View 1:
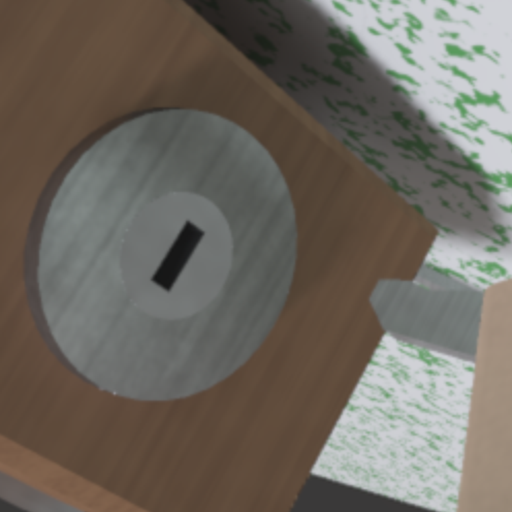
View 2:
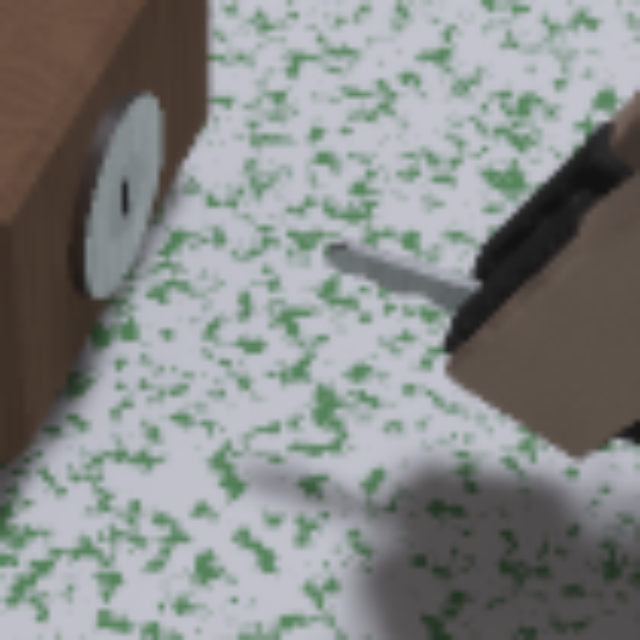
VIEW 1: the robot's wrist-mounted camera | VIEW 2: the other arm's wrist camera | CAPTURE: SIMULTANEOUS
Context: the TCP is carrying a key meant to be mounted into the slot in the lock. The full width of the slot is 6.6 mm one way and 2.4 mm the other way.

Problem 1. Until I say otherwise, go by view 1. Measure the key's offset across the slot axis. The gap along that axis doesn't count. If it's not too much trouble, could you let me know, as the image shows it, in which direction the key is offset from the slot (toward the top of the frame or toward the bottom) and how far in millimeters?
Toward the top of the frame, 1 mm
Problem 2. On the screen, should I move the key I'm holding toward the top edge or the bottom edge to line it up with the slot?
bottom
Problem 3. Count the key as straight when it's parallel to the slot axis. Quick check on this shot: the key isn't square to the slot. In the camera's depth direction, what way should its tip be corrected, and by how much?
Away from the camera, 5.2°
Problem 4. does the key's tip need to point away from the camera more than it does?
yes
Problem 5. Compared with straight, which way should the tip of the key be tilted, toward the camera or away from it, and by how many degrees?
Away from the camera, 5.2°
